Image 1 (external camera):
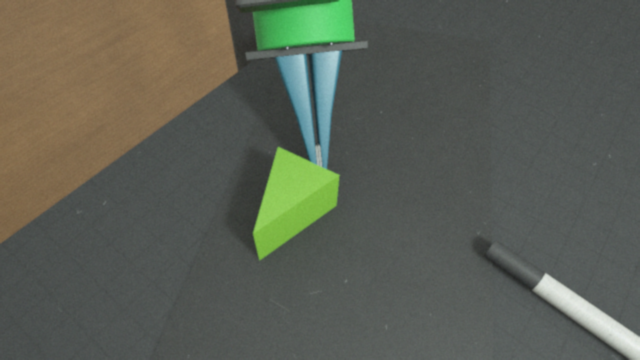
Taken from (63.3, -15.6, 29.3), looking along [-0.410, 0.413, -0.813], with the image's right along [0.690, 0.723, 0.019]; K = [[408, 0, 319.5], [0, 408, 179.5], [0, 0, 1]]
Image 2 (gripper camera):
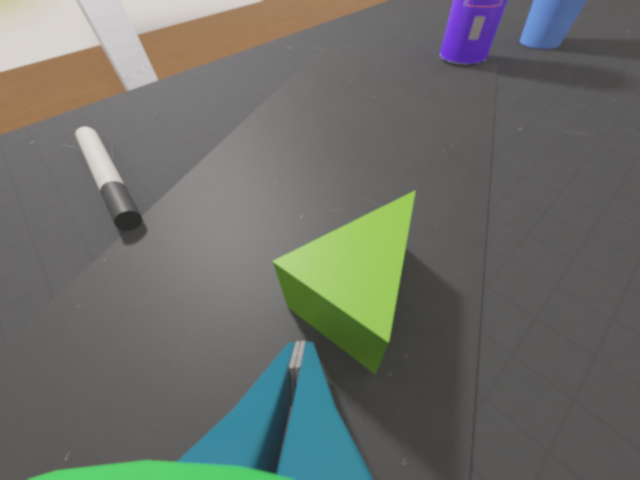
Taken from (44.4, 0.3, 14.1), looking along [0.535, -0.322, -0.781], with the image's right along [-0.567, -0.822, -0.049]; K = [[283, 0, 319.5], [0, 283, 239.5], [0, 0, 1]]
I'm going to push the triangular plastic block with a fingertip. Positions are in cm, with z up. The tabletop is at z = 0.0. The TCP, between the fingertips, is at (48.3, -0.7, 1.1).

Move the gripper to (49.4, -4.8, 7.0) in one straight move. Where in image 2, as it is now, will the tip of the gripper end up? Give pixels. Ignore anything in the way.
(368, 208)

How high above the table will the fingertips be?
7.0 cm

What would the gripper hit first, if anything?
The triangular plastic block
